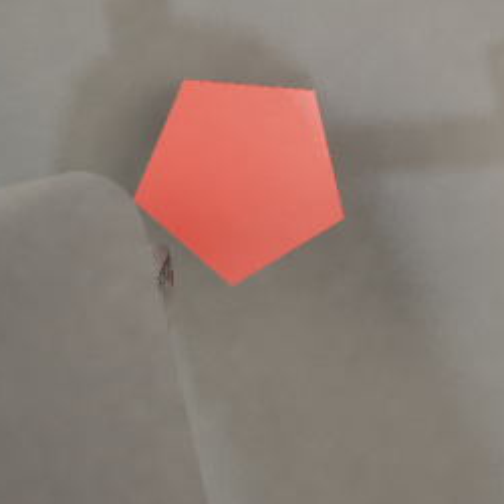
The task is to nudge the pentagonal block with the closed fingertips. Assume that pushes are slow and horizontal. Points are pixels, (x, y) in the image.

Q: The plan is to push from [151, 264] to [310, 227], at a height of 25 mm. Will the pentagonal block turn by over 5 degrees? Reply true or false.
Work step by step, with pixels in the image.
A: In the image, it goes mostly right.
The center of mass is at [244, 163].
The push's line passes below the center of mass.
Pushing right, below the center of mass, turns it counterclockwise.
Answer: true
